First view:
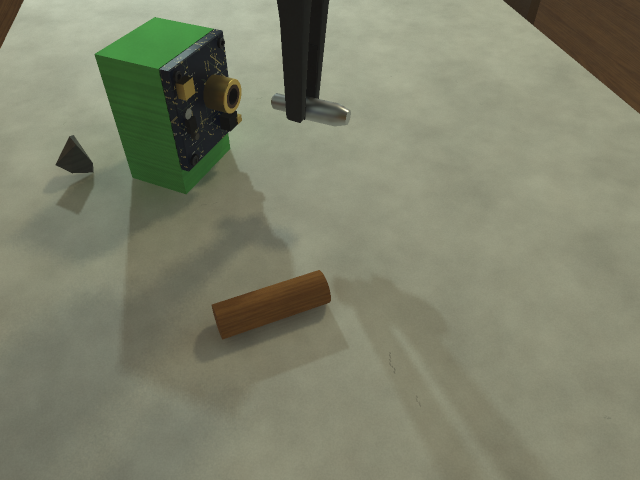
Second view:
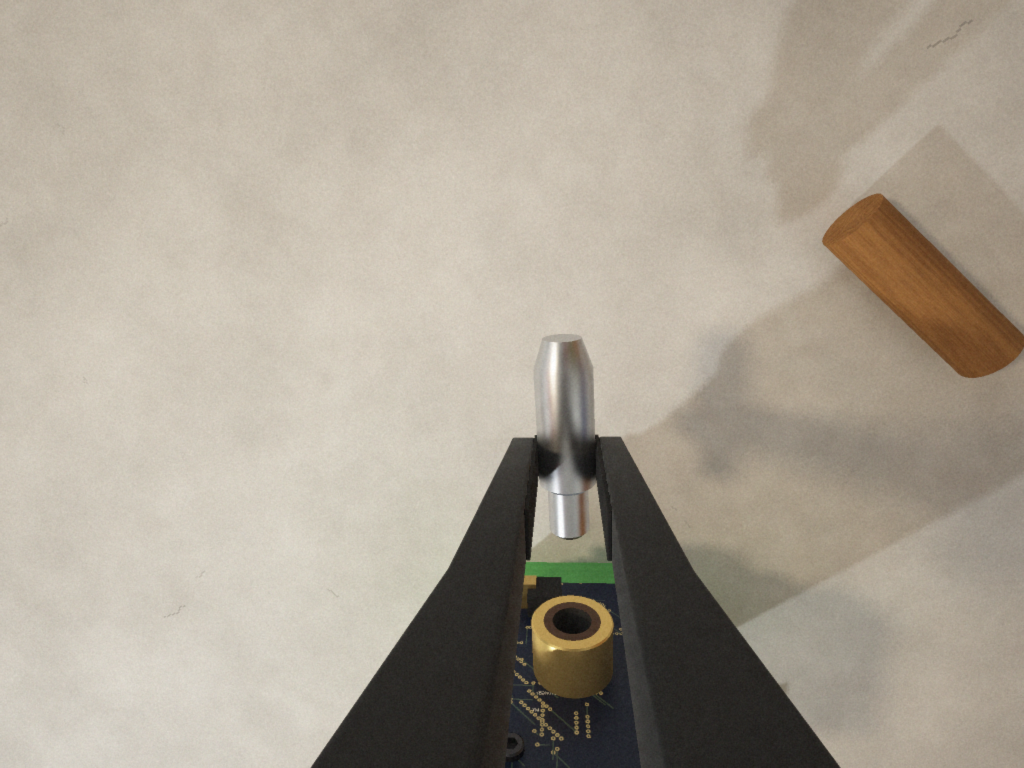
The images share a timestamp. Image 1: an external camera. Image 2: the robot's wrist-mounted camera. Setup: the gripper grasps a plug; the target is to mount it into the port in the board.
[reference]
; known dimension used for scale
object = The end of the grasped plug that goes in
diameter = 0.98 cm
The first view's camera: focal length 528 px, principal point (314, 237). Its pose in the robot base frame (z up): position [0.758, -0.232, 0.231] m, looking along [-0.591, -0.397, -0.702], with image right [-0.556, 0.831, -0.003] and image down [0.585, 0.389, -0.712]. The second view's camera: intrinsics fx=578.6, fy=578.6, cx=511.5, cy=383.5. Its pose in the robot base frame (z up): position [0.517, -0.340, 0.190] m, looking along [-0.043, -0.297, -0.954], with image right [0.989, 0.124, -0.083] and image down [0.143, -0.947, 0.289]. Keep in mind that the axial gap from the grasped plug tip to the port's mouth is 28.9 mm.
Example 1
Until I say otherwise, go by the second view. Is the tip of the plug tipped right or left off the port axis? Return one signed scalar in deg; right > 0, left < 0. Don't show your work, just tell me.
1
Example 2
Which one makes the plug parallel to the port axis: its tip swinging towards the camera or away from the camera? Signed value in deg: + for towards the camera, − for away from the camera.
0
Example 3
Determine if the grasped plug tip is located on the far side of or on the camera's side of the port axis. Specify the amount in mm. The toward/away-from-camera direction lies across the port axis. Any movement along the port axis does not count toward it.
Camera's side, 3.7 mm
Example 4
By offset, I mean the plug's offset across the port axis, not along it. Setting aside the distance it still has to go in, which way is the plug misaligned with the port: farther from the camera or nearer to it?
Nearer
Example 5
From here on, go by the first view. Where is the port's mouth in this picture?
(233, 96)
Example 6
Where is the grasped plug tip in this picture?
(273, 100)
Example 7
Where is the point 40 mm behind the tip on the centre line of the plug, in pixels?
(334, 114)
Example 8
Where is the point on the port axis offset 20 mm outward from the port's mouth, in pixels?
(260, 103)
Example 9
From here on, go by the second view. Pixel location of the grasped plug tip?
(569, 532)
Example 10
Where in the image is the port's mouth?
(572, 620)
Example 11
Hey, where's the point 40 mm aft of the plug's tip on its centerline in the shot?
(563, 376)
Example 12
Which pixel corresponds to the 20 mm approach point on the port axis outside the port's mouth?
(570, 555)
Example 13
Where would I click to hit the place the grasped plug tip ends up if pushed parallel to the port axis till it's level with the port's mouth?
(571, 630)
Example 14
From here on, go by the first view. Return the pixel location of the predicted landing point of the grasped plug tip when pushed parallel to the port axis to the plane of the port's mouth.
(232, 91)
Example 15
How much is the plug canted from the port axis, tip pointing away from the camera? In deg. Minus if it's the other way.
-1
